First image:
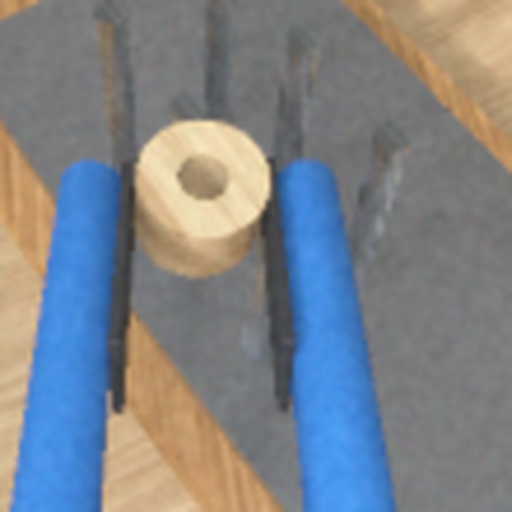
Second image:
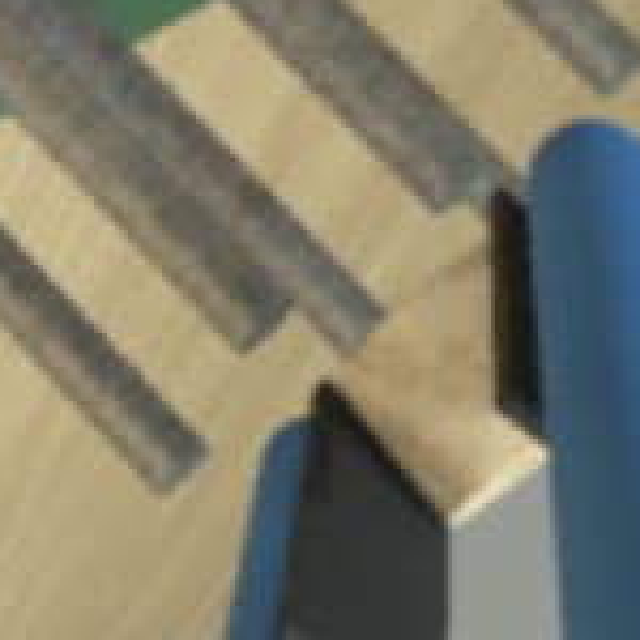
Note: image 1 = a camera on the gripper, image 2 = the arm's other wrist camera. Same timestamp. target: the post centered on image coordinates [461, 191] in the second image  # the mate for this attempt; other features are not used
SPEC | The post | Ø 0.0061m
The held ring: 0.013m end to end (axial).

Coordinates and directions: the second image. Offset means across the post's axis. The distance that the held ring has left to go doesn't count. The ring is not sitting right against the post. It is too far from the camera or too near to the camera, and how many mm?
Too near to the camera, by 24.8 mm.
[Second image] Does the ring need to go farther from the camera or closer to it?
Farther from the camera, by 24.8 mm.
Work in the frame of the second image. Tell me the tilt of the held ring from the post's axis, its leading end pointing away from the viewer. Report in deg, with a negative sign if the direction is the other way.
-0.5
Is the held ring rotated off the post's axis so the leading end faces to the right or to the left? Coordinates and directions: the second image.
right
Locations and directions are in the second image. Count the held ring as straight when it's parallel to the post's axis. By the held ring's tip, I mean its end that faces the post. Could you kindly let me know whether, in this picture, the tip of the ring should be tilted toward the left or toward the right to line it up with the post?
The tip should be tilted toward the left.
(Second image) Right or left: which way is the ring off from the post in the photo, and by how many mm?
Left, 7.8 mm
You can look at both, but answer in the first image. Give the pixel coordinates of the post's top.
[188, 105]
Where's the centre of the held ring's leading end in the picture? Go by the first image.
[194, 220]
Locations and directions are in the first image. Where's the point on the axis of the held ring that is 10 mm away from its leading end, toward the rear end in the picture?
[201, 188]
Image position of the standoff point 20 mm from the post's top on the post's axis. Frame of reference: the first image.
[189, 31]
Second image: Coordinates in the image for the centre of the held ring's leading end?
[430, 304]
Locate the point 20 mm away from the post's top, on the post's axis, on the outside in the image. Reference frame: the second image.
[628, 360]
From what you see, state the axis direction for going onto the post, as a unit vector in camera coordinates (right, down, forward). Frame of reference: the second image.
[-0.69, -0.71, 0.16]
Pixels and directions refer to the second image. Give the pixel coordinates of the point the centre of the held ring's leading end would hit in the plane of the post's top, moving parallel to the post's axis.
[342, 214]
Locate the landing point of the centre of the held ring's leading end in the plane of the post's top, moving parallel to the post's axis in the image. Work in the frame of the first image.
[194, 249]
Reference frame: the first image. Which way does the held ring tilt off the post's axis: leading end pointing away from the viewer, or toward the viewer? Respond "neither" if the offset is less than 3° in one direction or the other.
neither
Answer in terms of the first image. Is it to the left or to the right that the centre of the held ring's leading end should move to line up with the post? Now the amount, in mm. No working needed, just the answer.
left, 1.0 mm
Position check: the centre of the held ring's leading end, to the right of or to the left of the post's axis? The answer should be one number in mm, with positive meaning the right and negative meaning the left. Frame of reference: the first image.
1.0
